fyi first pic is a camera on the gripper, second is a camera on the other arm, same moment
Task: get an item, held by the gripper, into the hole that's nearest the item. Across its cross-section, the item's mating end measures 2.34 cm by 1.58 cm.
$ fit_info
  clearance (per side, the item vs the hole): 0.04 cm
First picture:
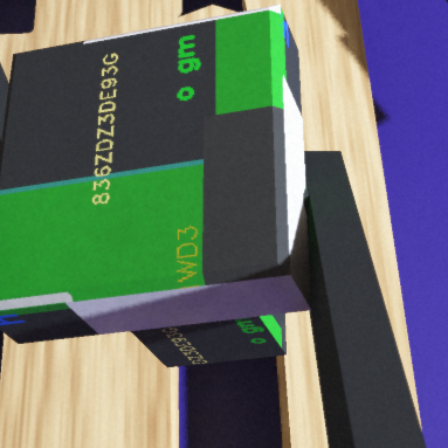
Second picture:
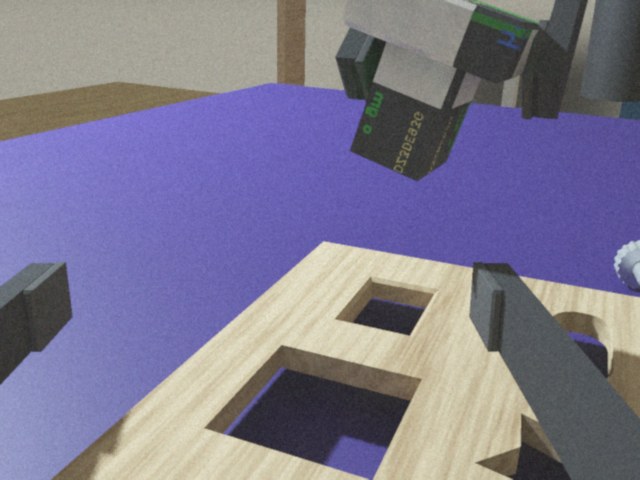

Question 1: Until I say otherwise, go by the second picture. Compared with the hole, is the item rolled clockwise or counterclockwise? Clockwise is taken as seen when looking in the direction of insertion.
Clockwise

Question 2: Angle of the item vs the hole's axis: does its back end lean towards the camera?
Yes

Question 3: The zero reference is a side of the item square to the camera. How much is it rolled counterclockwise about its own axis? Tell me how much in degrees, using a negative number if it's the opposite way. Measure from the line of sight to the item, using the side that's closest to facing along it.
-13

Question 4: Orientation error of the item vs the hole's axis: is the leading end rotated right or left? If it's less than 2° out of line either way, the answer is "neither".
Left

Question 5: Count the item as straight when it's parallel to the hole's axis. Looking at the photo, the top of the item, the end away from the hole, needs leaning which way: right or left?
left

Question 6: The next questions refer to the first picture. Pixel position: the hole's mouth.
[228, 380]

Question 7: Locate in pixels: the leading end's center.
[225, 276]

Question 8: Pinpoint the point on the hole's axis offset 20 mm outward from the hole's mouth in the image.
[227, 328]

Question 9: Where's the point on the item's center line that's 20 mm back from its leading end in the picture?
[177, 209]

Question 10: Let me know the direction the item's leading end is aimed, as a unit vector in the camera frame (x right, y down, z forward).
[0.28, 0.52, 0.81]

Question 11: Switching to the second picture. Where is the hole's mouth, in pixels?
[389, 303]

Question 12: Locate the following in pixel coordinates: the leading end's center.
[400, 156]

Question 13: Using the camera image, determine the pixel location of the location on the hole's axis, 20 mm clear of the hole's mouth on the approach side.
[395, 226]

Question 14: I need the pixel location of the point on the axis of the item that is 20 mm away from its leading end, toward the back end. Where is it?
[433, 69]

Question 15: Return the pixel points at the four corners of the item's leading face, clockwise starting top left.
[349, 151], [386, 135], [446, 161], [417, 181]

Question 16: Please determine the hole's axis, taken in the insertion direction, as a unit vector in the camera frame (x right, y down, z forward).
[-0.02, 0.93, 0.37]

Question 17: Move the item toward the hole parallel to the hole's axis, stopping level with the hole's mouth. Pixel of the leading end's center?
[390, 303]

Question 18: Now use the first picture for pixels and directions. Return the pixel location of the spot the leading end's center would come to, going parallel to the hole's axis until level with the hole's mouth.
[227, 380]

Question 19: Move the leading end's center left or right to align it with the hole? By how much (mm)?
0 mm
